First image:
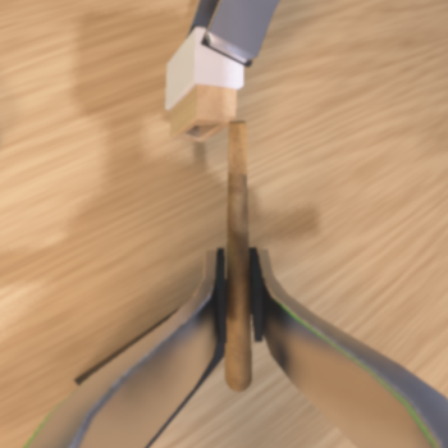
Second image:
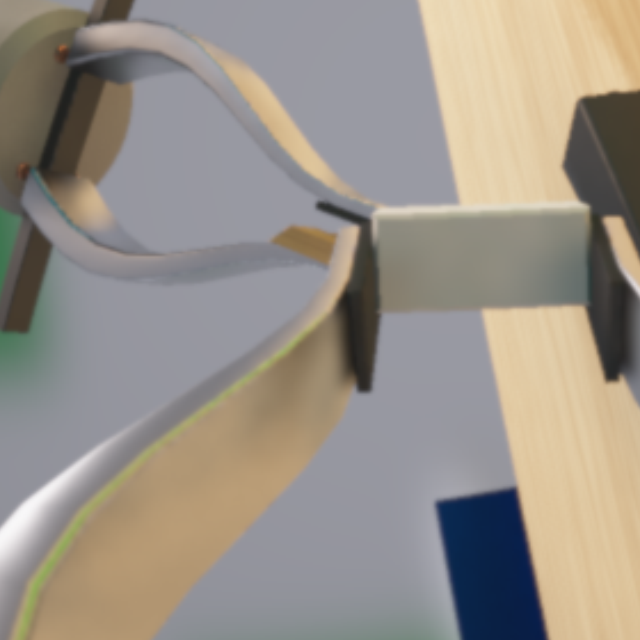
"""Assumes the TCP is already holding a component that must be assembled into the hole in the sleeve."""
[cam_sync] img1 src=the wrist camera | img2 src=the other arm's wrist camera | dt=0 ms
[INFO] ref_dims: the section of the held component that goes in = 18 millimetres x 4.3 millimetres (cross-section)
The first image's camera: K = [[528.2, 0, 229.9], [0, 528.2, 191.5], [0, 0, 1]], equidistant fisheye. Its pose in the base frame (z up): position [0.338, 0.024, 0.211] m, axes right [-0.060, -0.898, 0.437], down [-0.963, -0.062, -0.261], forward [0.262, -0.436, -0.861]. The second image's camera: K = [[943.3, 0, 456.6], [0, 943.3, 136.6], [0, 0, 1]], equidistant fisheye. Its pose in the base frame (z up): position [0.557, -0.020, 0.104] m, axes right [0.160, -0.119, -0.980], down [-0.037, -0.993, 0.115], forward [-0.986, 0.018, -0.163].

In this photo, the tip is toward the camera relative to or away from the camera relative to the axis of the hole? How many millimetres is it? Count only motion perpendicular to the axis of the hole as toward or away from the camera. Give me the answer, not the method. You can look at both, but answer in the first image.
toward, 27.8 mm
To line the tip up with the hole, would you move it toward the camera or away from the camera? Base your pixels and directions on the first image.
away
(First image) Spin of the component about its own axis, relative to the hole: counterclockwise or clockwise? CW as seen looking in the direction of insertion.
counterclockwise
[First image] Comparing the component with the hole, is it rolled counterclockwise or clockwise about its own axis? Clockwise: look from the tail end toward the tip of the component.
counterclockwise
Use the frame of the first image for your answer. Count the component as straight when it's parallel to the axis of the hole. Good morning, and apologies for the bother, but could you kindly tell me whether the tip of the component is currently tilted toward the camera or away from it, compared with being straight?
Toward
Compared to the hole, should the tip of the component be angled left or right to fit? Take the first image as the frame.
Right.
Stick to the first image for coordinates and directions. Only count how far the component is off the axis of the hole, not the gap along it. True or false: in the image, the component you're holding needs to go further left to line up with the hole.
True
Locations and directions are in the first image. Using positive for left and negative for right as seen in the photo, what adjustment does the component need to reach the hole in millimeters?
+10.0 mm
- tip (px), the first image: [237, 121]
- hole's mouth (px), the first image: [200, 131]
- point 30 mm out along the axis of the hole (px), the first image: [198, 231]
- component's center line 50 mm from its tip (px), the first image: [238, 310]
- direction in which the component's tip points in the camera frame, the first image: [-0.01, -0.98, -0.18]
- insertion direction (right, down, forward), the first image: [0.01, -0.99, 0.12]
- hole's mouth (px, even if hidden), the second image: [478, 243]
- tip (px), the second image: [312, 246]
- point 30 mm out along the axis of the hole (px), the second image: [475, 229]
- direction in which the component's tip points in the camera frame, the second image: [-0.27, -0.13, -0.95]
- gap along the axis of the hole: 4.0 mm
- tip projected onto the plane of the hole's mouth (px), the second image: [308, 248]
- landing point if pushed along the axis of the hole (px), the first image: [237, 106]
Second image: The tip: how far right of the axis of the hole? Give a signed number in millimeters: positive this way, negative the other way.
-29.5
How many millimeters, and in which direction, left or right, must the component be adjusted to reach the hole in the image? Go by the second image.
29.5 mm, right
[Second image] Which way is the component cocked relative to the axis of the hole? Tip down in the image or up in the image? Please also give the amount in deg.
up, 7 deg
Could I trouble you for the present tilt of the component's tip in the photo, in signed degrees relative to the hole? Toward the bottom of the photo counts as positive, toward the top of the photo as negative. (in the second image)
-7°
